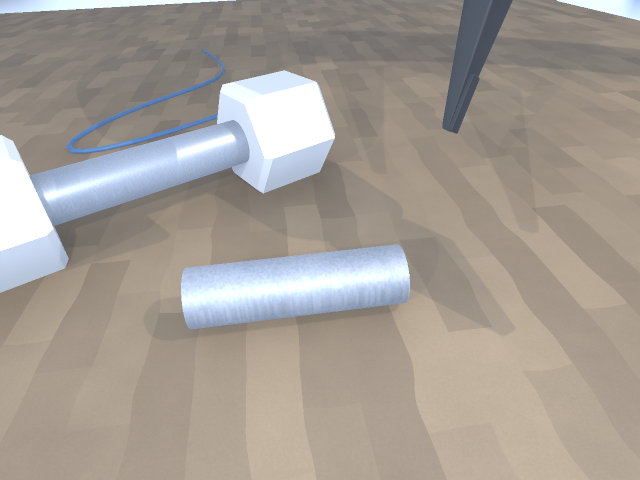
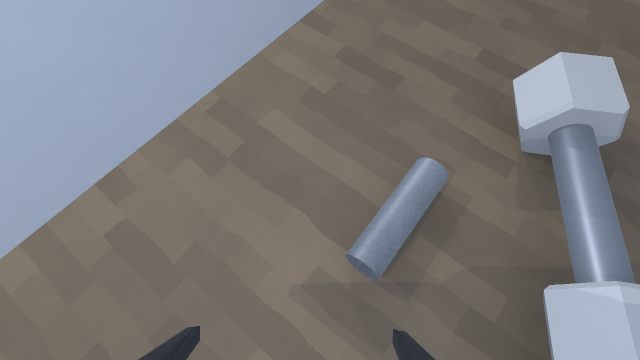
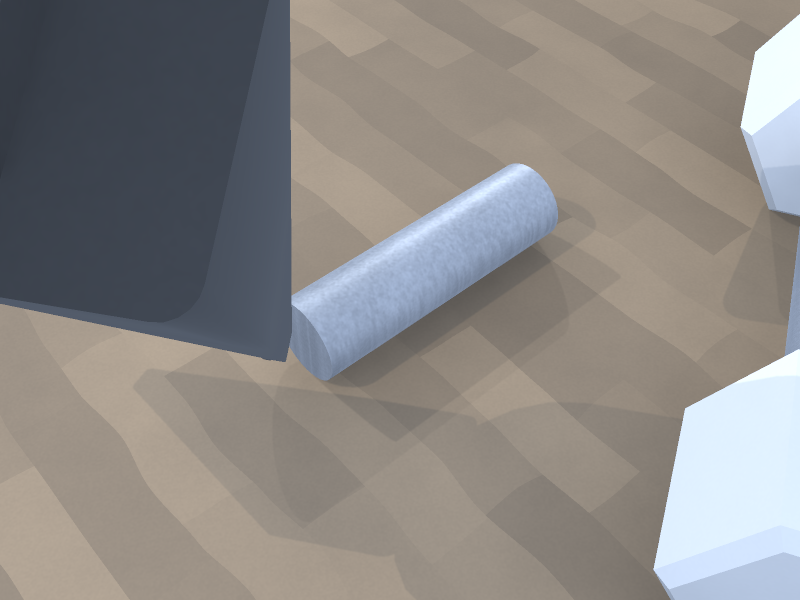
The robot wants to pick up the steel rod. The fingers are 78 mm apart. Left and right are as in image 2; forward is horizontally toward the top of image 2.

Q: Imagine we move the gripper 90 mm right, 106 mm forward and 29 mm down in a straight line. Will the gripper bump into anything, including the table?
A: No.
